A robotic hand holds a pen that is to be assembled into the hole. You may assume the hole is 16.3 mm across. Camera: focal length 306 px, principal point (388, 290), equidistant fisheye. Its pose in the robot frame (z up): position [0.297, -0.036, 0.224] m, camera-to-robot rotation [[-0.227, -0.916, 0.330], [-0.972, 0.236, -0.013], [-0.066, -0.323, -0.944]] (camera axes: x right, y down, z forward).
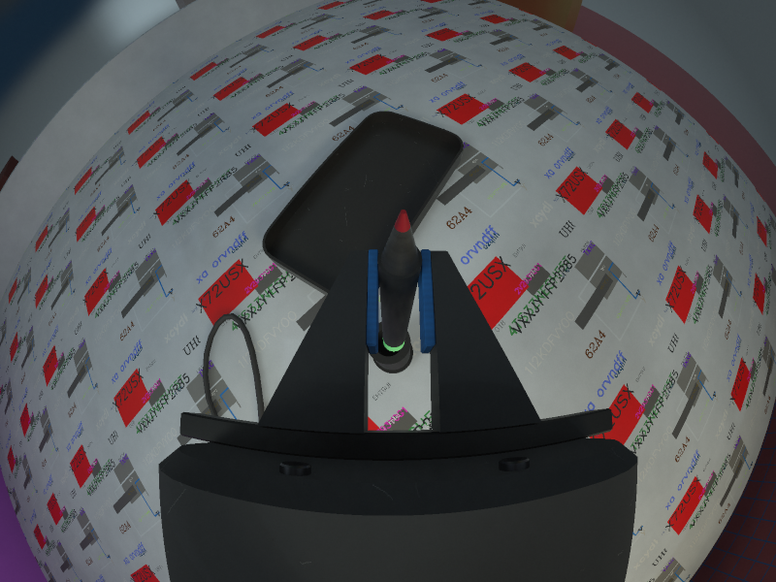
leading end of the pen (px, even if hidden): (393, 341)
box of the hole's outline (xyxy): [374, 328, 402, 356]
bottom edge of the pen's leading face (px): (393, 349)
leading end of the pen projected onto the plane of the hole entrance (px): (395, 348)
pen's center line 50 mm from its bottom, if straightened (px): (386, 316)

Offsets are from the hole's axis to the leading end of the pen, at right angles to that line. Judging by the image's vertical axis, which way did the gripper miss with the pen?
Down

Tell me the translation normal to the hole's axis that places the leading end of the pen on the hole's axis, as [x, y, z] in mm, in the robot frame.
[4.3, 3.2, 0.0]

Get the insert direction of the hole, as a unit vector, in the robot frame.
[0.00, 0.00, -1.00]

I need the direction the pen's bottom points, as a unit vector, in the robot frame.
[-0.05, 0.08, -1.00]

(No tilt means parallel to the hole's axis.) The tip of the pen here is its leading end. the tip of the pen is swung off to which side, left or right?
left

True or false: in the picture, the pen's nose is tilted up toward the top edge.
False

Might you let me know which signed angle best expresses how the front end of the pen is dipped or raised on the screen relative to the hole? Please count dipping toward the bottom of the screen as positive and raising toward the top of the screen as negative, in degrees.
+4°
